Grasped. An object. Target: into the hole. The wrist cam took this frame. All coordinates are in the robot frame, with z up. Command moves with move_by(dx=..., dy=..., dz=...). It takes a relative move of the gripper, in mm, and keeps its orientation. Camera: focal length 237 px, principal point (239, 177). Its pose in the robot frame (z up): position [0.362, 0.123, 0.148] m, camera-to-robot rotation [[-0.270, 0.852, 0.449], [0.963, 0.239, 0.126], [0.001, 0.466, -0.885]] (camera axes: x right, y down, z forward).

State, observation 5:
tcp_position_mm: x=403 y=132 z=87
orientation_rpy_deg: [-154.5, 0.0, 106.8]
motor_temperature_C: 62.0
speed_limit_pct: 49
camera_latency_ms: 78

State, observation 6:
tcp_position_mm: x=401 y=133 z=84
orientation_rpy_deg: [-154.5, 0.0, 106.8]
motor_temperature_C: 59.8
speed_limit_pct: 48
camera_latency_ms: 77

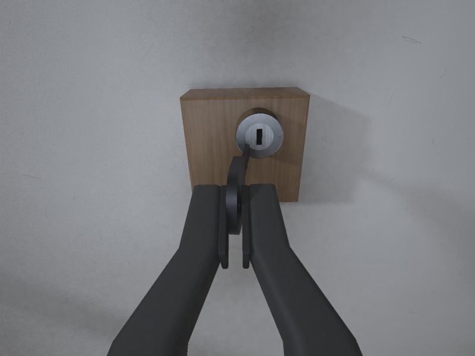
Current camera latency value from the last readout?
77 ms

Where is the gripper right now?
x=401 y=133 z=84

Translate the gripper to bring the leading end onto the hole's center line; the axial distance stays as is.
move_by(dx=-7, dy=4, dz=0)
